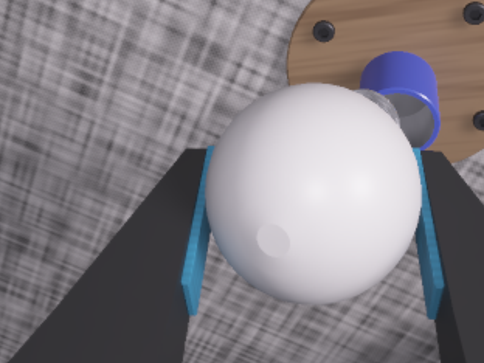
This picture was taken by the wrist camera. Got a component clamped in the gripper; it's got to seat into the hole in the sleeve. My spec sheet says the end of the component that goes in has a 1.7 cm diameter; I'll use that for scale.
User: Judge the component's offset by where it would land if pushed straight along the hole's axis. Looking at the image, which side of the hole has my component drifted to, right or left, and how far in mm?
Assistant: Left, 7.8 mm
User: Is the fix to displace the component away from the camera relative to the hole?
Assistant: Yes
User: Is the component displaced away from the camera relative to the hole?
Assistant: No
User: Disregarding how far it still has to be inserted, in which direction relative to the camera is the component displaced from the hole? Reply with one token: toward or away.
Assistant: toward
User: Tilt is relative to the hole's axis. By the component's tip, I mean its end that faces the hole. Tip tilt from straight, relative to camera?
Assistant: 16° away from the camera.
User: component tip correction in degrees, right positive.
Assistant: -11
